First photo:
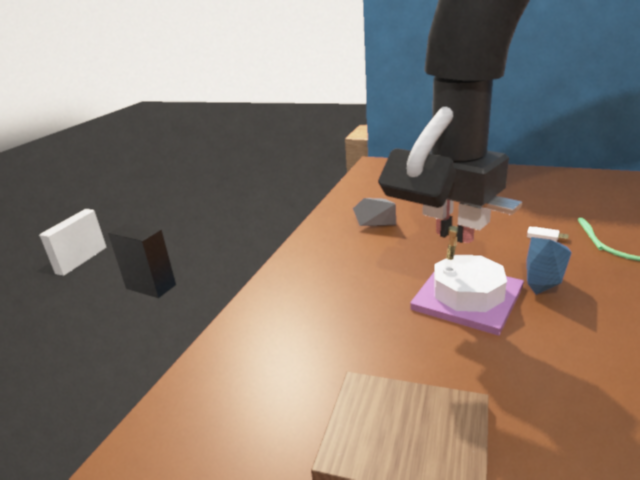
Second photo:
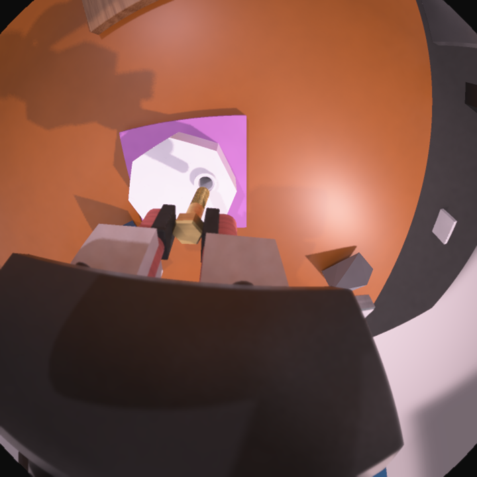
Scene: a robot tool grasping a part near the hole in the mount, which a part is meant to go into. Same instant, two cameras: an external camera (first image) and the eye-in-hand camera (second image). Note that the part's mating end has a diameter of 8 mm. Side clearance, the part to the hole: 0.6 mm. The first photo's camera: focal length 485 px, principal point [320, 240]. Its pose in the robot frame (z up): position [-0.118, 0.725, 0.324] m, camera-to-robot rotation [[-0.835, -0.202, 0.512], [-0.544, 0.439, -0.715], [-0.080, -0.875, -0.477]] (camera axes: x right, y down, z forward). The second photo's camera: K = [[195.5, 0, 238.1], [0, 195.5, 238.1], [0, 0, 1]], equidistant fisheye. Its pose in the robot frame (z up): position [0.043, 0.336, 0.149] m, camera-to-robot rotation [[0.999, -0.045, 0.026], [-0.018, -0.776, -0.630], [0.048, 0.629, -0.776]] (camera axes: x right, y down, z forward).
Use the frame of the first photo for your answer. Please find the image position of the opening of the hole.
[449, 268]
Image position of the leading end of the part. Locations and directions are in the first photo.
[450, 258]
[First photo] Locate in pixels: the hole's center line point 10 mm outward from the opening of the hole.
[449, 260]
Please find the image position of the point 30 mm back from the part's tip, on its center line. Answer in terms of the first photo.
[454, 233]
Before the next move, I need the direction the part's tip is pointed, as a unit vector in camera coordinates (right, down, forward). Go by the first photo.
[-0.01, 0.87, 0.50]
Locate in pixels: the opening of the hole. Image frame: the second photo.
[205, 183]
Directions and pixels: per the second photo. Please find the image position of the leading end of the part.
[203, 192]
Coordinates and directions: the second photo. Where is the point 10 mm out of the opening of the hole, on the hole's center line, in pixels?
[203, 190]
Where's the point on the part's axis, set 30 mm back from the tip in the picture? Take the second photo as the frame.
[190, 224]
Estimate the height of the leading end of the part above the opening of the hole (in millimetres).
12.5 mm
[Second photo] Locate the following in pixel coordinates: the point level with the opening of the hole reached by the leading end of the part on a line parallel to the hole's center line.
[205, 183]
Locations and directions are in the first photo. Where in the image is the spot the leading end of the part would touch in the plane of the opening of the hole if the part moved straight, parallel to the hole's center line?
[449, 268]
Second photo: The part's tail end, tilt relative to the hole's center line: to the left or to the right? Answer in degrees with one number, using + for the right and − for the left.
-4
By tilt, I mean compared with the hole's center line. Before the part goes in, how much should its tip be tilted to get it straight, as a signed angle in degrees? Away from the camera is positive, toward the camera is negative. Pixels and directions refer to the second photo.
+3°
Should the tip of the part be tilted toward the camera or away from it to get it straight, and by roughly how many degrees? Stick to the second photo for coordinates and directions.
Away from the camera, 3°
